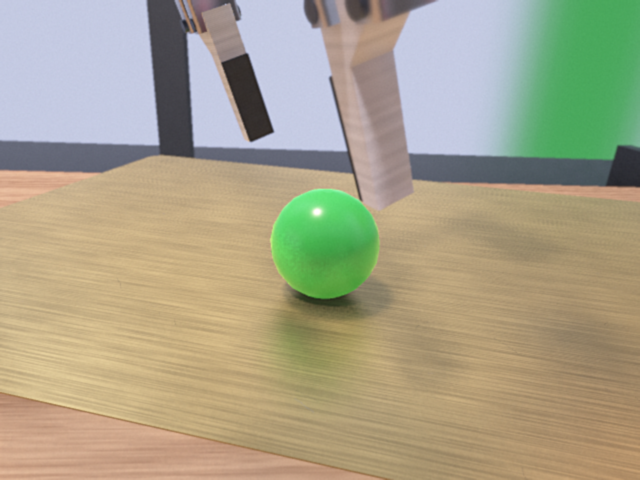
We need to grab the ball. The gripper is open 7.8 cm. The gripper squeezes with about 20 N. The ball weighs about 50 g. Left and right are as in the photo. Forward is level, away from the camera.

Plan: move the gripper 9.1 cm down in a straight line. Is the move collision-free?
No
